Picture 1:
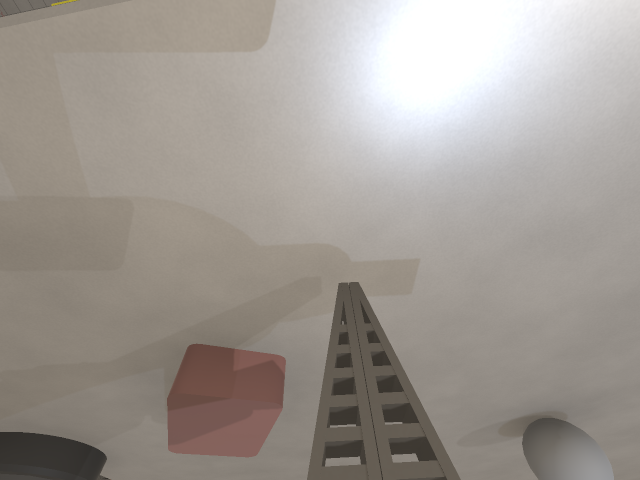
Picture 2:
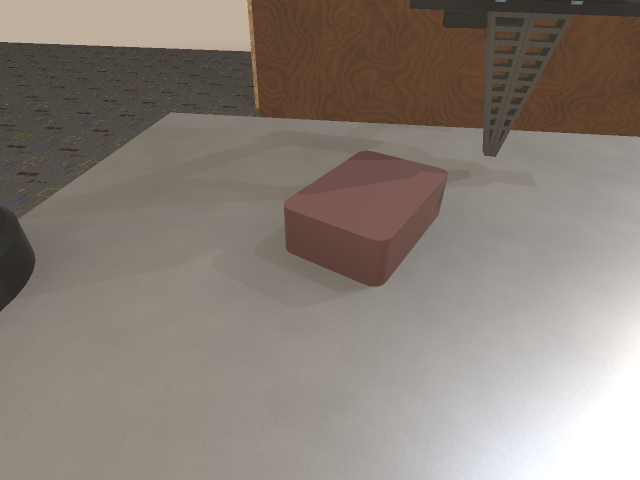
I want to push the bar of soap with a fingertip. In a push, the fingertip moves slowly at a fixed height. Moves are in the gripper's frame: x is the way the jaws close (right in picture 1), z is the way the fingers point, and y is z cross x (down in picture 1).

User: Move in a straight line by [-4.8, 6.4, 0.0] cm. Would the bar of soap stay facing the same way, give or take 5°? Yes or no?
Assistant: Yes
